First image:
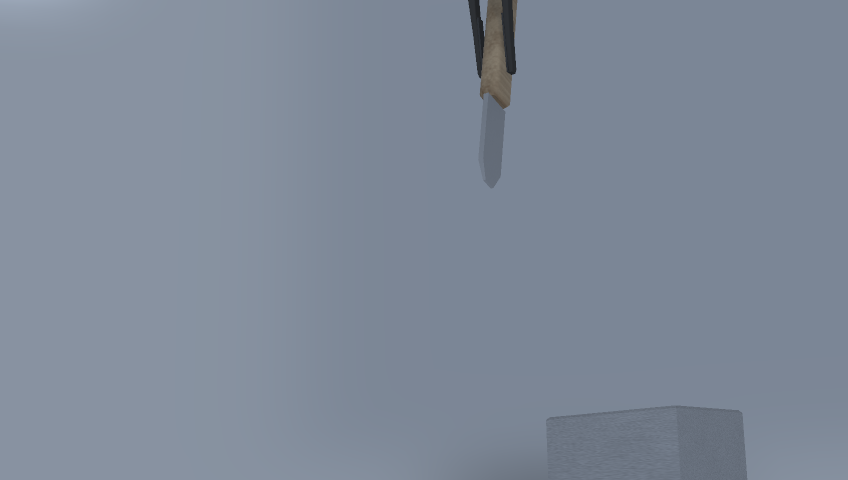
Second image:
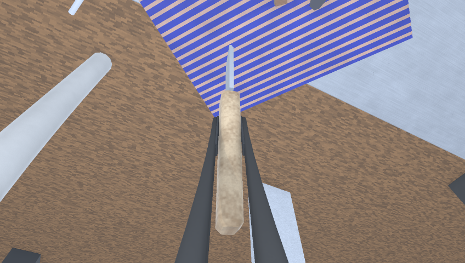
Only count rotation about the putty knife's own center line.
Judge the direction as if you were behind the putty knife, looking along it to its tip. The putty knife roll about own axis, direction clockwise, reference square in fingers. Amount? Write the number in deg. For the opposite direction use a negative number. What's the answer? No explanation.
9
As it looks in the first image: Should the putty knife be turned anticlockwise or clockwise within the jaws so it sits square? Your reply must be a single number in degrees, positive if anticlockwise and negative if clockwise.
-9
